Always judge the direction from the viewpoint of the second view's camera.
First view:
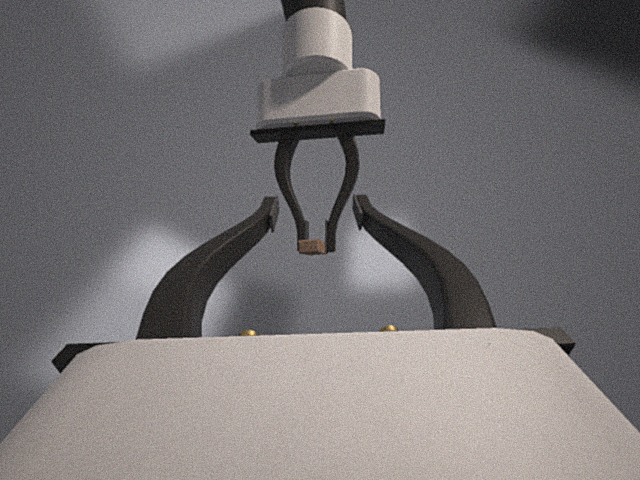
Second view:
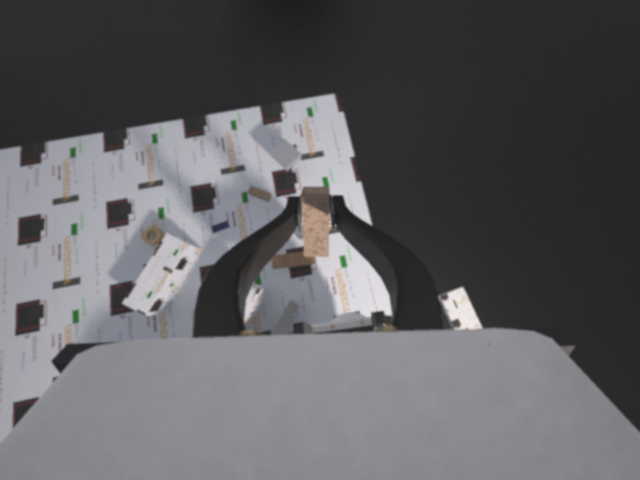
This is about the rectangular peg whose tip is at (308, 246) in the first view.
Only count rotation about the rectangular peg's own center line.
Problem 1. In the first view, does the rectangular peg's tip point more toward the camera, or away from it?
Toward

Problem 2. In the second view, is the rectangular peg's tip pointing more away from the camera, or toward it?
Away

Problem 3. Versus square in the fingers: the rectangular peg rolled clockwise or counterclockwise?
Clockwise
